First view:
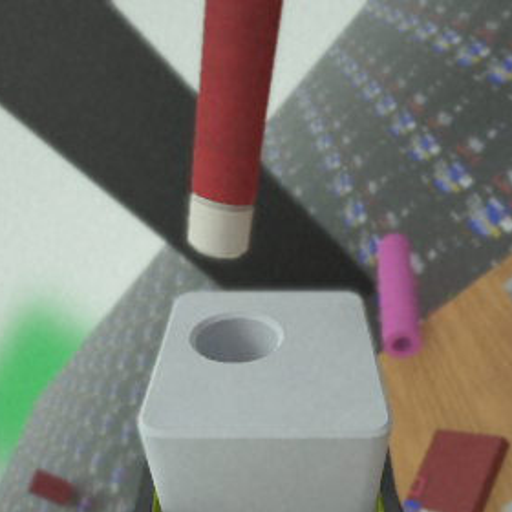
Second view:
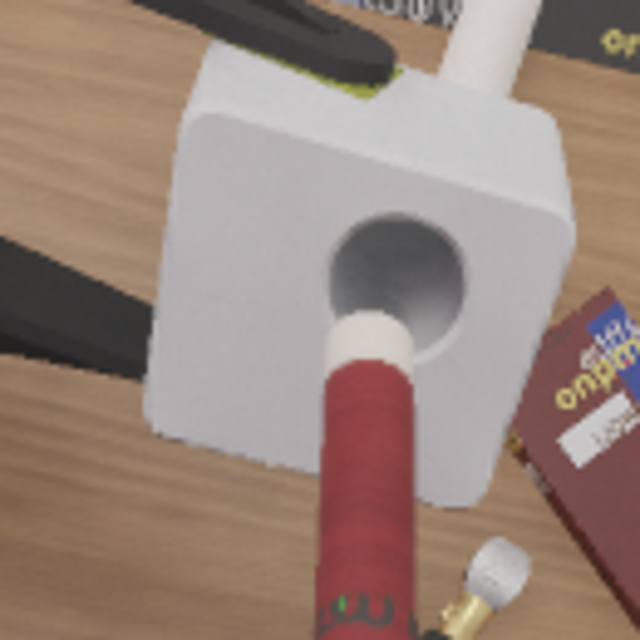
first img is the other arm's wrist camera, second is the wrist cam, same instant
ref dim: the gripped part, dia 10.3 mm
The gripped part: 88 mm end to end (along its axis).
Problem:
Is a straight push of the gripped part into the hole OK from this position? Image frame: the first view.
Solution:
No. Swing the gripped part's tail end 12° left and 3° closer to the camera, pivoting on its leading end. Shift the gripped part 3.0 mm farther from the camera. Then slide it straight in.
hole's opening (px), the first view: [236, 335]
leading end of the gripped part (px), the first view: [217, 248]
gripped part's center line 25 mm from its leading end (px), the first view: [236, 73]
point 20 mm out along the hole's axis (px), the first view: [229, 239]
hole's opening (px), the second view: [396, 293]
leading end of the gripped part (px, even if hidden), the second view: [369, 345]
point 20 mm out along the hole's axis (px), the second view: [393, 368]
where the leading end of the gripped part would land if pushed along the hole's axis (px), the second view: [374, 271]
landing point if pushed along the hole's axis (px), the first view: [226, 344]
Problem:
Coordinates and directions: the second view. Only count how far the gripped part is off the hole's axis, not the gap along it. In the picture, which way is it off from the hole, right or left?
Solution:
left
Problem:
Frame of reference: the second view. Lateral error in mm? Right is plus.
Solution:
-2.8 mm
